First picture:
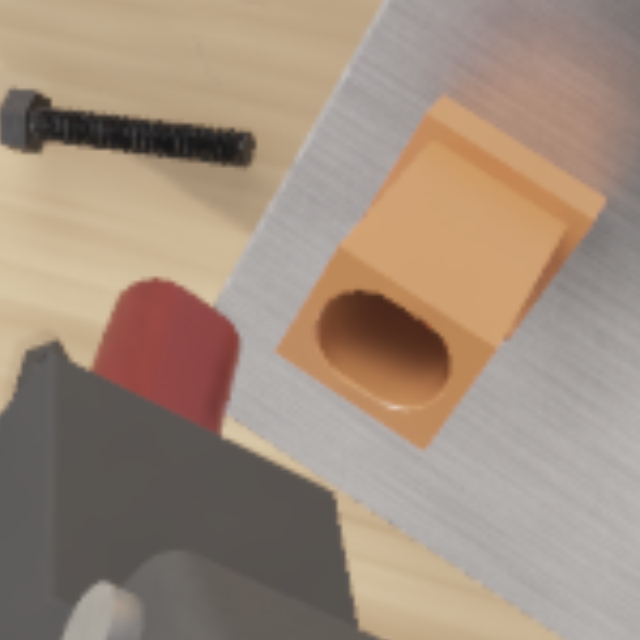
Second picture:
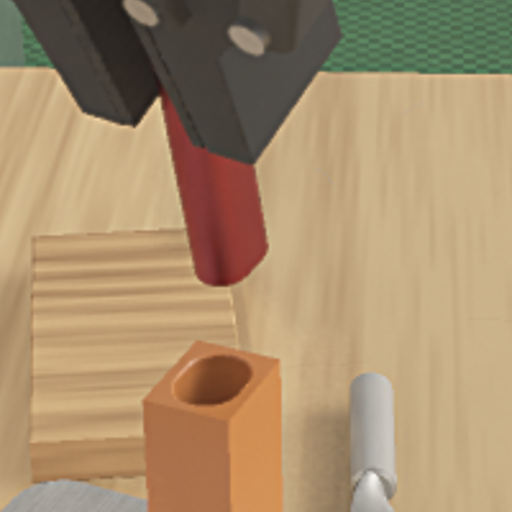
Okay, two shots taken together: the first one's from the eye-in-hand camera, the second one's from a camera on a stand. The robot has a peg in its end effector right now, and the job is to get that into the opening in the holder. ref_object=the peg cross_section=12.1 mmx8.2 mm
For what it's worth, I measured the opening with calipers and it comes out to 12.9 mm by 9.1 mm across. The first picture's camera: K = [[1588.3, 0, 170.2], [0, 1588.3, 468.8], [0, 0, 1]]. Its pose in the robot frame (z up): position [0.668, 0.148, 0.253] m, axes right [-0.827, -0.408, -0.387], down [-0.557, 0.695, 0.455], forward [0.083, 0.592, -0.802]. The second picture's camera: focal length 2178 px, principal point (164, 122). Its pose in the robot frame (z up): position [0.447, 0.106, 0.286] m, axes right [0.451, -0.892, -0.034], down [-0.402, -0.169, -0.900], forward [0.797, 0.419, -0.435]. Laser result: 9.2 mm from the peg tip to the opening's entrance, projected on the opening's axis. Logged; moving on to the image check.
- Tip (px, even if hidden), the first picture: (177, 329)
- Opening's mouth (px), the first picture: (382, 350)
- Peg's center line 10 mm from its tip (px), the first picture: (158, 391)
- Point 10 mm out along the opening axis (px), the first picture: (349, 397)
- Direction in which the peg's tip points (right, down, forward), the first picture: [0.16, -0.59, 0.79]
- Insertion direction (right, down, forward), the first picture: [0.39, -0.46, 0.80]
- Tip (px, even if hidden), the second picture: (232, 260)
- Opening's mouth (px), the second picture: (212, 379)
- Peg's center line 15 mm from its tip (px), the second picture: (217, 180)
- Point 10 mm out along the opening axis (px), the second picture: (210, 315)
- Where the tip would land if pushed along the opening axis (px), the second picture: (233, 317)
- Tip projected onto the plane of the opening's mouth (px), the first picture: (216, 290)
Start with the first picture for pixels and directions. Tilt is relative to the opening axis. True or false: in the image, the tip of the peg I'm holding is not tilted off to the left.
False
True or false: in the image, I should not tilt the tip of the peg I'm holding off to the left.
True
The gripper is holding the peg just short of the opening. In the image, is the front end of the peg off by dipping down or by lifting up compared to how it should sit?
up
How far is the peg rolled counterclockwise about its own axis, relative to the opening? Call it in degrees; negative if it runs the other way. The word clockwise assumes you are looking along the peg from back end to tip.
-11
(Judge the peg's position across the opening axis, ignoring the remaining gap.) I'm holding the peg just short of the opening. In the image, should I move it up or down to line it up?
down
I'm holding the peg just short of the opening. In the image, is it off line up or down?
up
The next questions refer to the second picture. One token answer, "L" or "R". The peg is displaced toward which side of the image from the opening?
R
